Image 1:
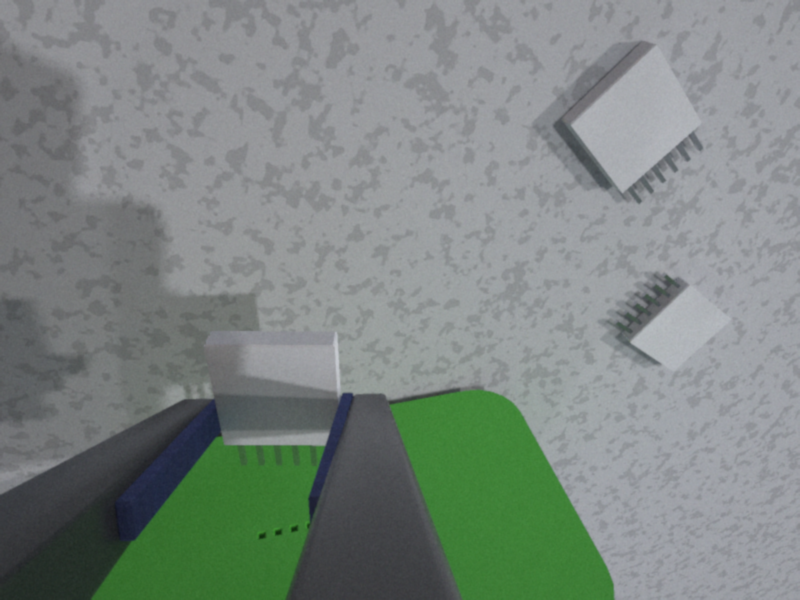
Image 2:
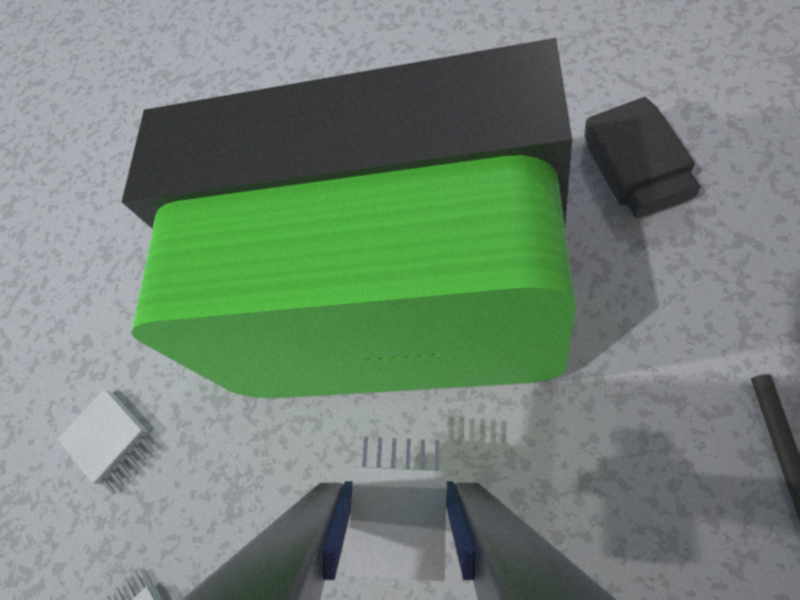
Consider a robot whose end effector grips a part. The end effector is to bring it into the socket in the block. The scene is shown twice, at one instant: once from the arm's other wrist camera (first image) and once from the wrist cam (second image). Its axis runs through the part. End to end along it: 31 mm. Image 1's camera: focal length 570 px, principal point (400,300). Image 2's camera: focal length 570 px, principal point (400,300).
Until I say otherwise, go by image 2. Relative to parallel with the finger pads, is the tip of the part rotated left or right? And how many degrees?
right, 3 degrees

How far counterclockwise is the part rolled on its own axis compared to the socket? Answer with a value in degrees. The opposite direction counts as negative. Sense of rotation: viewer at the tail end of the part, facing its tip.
-13

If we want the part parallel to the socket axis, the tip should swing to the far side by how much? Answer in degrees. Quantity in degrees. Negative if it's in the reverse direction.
+2

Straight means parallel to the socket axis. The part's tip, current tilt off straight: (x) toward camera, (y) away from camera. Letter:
x

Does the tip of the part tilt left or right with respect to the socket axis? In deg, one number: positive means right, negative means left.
+3

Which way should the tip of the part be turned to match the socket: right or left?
Left

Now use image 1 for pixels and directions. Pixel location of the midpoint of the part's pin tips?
(288,463)

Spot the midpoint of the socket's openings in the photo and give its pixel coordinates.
(301,526)

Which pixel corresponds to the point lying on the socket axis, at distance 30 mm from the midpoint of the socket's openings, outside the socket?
(281,432)

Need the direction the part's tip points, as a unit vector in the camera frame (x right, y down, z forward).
[-0.01, 0.85, 0.53]

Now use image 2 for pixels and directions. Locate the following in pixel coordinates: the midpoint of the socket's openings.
(401,357)

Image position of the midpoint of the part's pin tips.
(401,438)

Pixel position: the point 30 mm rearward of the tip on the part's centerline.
(395,573)

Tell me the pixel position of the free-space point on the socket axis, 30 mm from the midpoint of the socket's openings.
(402,476)

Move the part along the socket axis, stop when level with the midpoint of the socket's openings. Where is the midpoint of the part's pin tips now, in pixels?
(401,357)

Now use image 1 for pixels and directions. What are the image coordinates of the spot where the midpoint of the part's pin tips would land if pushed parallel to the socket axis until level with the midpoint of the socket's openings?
(302,526)

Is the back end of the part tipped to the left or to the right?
right

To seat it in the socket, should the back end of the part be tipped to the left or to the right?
left
